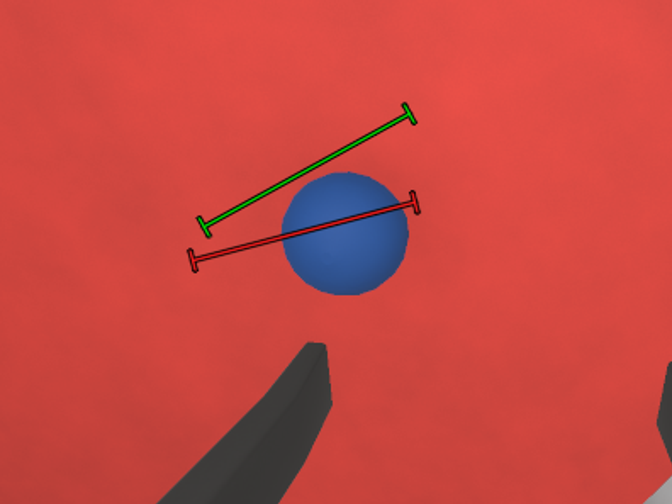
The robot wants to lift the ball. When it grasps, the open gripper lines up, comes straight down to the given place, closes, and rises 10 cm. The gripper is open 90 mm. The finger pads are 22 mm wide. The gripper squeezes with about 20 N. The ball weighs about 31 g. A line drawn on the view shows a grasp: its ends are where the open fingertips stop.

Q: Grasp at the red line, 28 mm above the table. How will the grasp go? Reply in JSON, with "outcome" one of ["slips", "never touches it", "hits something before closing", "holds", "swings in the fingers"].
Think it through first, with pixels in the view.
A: Open fingertips: (192, 260) and (414, 202)
Way in: clear.
The fingers overlap it by 18 mm from their tips.
Width at the pads: 44 mm
Once gripped, the pads press on it about 10° from head-on.
Weight: about 31 g
Center of mass: (346, 234), 7 mm horizontally from the middle of where it's gripped
The pads can hold that.
Answer: {"outcome": "holds"}
